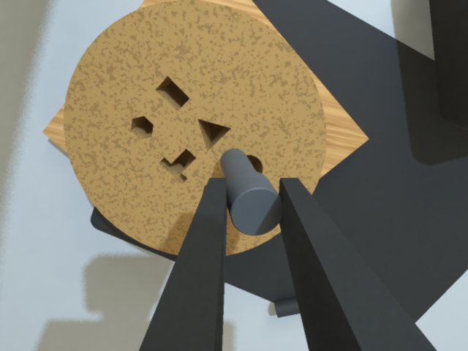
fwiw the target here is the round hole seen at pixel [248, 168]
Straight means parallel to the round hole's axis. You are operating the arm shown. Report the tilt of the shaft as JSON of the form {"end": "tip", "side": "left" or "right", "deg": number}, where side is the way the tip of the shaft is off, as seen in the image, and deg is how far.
{"end": "tip", "side": "left", "deg": 12}

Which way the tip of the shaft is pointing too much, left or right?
It points too much to the left.

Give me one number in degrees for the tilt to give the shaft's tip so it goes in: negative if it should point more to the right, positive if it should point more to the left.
-12°

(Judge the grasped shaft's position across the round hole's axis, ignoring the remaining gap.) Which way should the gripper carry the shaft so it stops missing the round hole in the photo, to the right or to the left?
It should carry it to the right.

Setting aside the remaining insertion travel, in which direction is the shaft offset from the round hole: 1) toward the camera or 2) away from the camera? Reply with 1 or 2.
1
